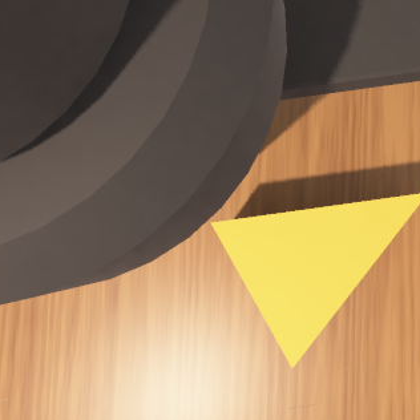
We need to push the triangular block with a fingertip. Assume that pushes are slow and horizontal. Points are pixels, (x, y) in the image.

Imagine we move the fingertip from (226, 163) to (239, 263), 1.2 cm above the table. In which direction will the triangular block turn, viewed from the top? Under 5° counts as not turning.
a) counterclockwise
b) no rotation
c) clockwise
a
